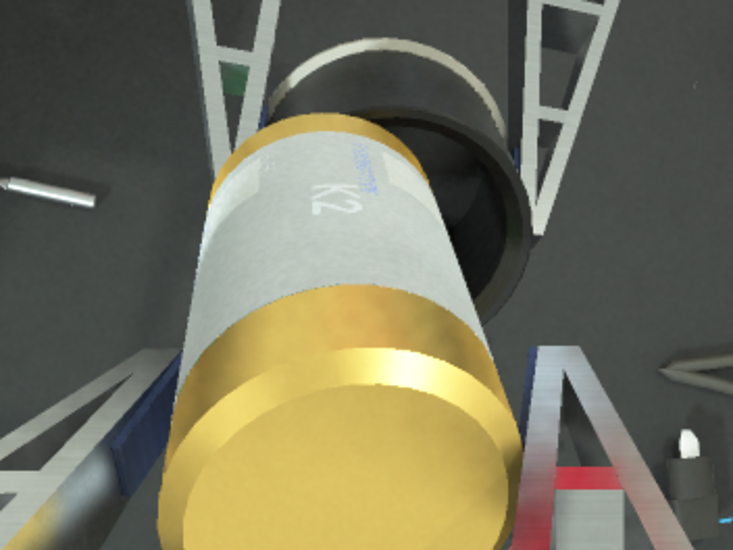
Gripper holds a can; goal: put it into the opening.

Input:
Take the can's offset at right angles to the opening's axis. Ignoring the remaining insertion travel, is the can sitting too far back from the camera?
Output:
No.
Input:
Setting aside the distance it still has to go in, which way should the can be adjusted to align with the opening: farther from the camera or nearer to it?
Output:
Farther
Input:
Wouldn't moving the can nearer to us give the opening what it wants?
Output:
No
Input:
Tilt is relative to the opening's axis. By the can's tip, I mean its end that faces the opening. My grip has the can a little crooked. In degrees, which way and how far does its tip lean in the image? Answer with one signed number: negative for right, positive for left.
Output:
3°
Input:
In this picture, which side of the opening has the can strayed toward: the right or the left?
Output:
It has strayed toward the left.
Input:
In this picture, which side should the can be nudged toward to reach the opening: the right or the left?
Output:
It should be nudged toward the right.
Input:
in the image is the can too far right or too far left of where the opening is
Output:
too far left
